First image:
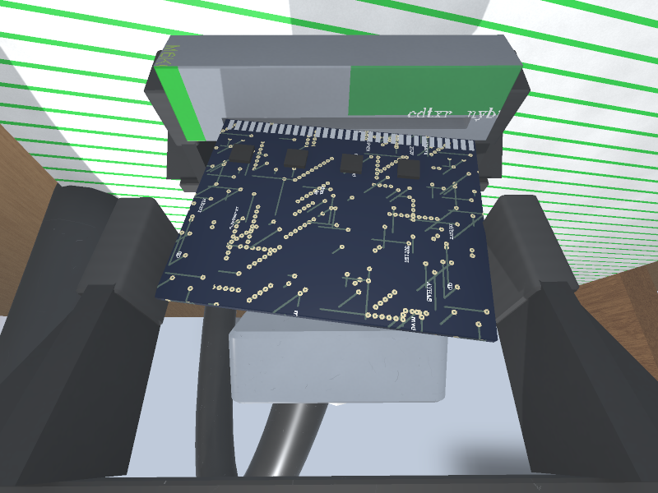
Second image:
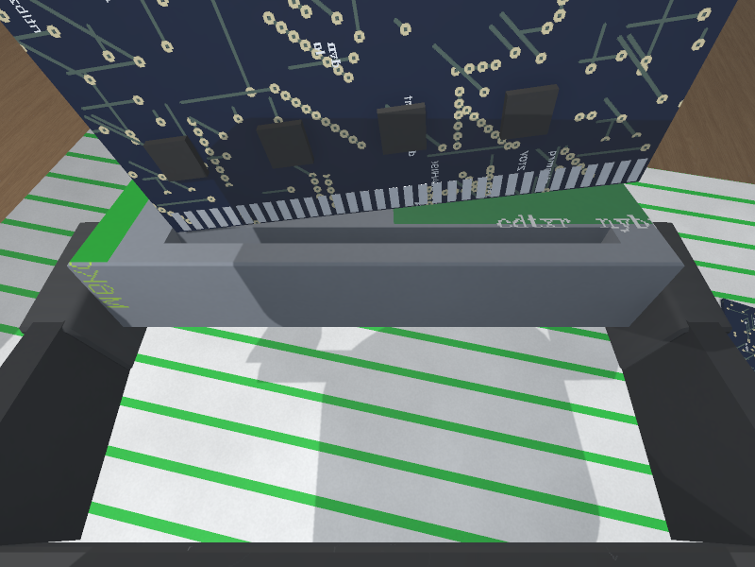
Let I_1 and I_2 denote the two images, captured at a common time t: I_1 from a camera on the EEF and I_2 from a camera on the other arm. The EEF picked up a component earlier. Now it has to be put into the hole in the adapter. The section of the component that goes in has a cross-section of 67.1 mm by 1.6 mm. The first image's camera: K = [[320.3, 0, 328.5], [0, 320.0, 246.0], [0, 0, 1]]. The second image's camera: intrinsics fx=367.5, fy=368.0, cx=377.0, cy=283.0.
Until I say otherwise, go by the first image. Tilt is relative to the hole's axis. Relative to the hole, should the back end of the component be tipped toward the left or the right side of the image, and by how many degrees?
Toward the right side, 8 degrees
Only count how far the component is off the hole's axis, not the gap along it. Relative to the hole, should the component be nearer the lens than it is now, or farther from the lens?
Farther
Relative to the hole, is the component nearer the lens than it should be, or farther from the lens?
Nearer
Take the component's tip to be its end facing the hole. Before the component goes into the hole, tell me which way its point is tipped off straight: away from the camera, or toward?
Toward
